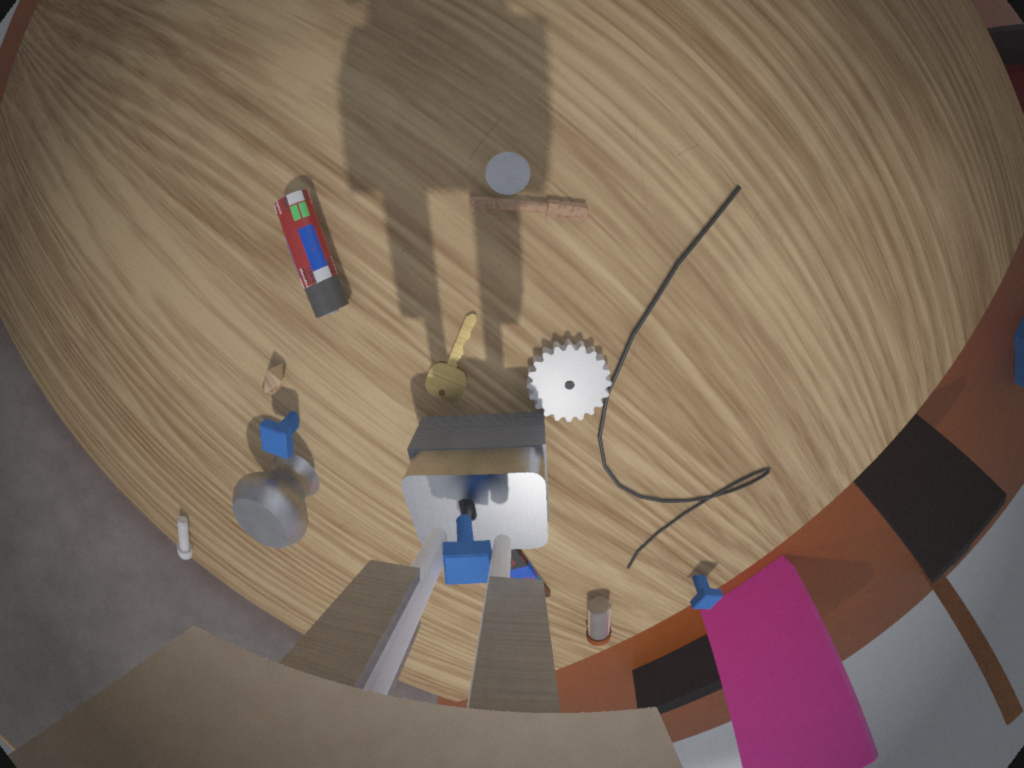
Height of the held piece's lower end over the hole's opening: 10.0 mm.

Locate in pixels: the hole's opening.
(467, 510)
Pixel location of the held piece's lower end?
(463, 524)
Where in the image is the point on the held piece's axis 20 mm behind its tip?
(466, 553)
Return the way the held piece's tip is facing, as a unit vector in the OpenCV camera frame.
[-0.15, -0.40, 0.90]
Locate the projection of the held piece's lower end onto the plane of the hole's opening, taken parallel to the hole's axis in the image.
(466, 510)
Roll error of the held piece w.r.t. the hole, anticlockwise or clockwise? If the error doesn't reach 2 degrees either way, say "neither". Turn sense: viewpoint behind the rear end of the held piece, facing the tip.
Clockwise
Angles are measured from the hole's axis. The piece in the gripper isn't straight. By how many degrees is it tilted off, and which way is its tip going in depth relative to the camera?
4°, tip away from the camera
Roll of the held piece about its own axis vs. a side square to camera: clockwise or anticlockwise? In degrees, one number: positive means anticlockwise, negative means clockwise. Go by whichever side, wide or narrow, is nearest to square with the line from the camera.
-3
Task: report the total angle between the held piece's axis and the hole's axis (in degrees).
12
